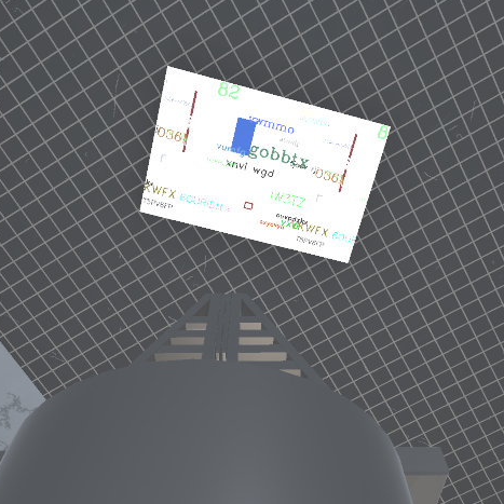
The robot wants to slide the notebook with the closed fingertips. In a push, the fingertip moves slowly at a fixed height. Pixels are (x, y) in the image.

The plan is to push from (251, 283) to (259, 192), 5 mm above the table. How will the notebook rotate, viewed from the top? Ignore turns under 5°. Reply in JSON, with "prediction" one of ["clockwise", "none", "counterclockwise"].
{"prediction": "none"}
